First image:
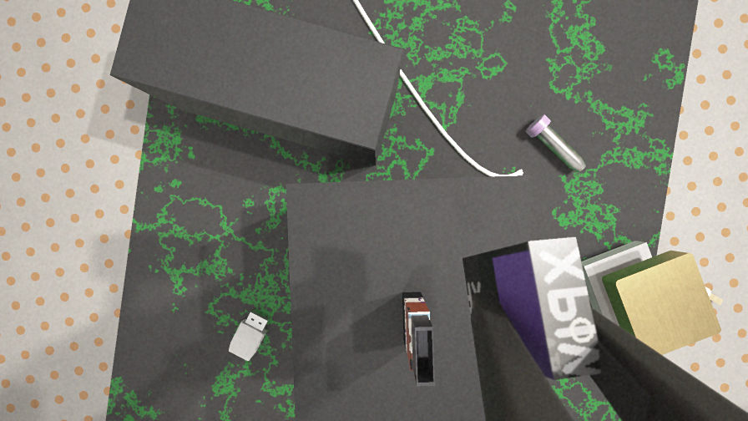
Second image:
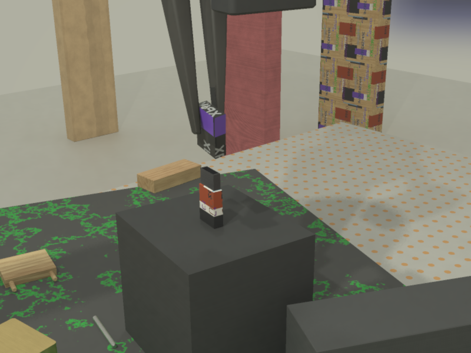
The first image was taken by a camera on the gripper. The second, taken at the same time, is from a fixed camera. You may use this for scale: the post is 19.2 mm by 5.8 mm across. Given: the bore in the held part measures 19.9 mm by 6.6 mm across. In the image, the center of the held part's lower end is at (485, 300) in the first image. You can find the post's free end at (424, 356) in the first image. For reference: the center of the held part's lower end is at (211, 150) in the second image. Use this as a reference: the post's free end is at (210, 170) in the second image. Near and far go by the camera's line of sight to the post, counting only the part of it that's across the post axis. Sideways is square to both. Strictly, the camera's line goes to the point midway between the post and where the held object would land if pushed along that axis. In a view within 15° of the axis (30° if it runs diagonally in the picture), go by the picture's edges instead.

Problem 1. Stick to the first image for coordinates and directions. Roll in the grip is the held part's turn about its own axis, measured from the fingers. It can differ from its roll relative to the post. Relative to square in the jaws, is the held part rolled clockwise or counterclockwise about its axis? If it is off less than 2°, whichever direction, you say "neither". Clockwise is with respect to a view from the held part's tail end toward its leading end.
Counterclockwise

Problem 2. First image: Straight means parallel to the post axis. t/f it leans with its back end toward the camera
true

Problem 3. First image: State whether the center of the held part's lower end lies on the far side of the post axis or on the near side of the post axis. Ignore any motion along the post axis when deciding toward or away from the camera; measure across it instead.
Near side

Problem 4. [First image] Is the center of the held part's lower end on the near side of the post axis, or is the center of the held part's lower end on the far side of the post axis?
Near side

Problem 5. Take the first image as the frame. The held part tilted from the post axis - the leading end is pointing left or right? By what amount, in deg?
13° left

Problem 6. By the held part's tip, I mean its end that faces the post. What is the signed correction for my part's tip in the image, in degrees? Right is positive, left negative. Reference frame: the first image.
13°

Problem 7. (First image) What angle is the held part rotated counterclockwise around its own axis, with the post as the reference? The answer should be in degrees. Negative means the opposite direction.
3
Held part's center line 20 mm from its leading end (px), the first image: (526, 303)
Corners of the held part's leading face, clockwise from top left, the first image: (461, 258), (494, 255), (509, 344), (475, 348)
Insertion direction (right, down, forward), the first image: [0.01, -0.02, 1.00]
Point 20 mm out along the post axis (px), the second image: (209, 144)
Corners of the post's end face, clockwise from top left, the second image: (200, 167), (206, 166), (220, 173), (213, 175)
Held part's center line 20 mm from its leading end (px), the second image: (210, 125)
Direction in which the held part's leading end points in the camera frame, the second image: [-0.01, 0.80, 0.60]
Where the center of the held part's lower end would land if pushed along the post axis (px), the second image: (212, 184)
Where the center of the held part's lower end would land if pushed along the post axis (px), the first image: (461, 280)

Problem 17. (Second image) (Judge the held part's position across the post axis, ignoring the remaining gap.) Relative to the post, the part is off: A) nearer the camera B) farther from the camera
A

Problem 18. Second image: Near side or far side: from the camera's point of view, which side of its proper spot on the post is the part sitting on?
Near side

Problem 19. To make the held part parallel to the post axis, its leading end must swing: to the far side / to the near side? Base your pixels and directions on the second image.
Near side

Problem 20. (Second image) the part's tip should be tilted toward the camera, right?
yes
